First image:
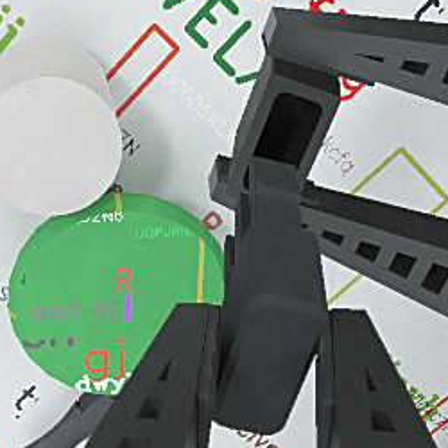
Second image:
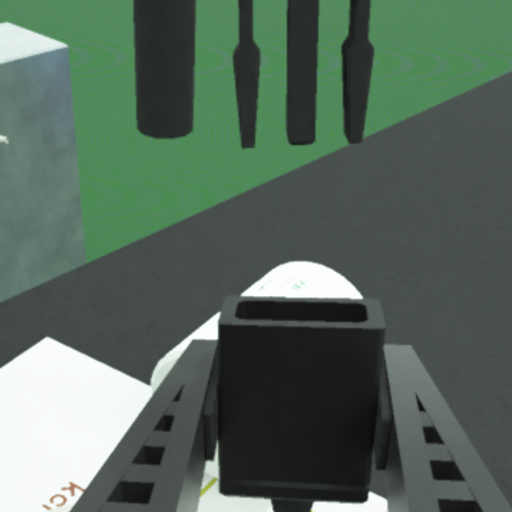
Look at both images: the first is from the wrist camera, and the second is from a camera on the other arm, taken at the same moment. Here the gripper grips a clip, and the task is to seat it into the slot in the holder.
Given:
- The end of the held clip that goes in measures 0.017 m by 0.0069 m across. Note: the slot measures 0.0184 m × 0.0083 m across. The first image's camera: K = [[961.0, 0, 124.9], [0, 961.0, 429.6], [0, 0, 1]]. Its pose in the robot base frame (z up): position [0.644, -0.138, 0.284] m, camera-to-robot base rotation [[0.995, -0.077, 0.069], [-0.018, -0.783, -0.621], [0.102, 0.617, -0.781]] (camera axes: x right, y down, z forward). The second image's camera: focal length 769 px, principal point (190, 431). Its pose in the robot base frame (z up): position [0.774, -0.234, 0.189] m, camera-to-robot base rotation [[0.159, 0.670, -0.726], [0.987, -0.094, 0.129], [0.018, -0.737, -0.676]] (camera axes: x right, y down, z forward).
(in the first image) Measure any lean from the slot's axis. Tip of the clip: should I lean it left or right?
Right.

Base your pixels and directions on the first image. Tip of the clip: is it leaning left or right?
Left.

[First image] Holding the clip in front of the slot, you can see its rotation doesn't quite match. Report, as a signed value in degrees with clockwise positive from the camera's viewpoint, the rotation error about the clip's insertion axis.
-4 degrees

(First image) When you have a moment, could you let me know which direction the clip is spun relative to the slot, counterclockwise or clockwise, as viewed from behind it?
Counterclockwise

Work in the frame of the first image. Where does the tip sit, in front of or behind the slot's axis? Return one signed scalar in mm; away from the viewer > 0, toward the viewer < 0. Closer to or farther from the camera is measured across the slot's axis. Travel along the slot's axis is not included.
0.4

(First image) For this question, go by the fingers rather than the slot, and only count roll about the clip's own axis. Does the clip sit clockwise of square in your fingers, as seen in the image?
Yes

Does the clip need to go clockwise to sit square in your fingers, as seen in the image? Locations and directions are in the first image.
No

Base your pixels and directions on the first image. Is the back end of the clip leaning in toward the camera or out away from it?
away

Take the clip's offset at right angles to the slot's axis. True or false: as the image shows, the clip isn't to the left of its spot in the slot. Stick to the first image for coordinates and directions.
False

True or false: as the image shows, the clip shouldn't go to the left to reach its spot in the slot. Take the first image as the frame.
True
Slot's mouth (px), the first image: (281, 147)
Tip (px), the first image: (259, 205)
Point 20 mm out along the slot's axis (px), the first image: (277, 197)
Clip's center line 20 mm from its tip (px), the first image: (262, 275)
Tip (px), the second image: (300, 139)
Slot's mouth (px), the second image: (300, 311)
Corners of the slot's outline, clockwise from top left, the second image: (238, 300), (365, 303), (369, 322), (233, 319)
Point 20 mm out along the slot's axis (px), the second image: (307, 162)
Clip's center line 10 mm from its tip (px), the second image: (301, 55)
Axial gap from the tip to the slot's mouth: 22.5 mm
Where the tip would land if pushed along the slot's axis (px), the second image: (293, 305)
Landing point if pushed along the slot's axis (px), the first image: (265, 149)

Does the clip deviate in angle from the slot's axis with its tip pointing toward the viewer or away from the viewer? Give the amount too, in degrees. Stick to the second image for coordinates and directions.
5° away

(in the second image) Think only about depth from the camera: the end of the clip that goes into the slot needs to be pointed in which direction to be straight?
Toward the camera

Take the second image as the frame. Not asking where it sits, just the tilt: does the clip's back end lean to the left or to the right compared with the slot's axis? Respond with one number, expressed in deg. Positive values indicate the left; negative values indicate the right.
1

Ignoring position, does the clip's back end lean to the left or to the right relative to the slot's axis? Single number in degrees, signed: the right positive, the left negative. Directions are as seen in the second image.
-1
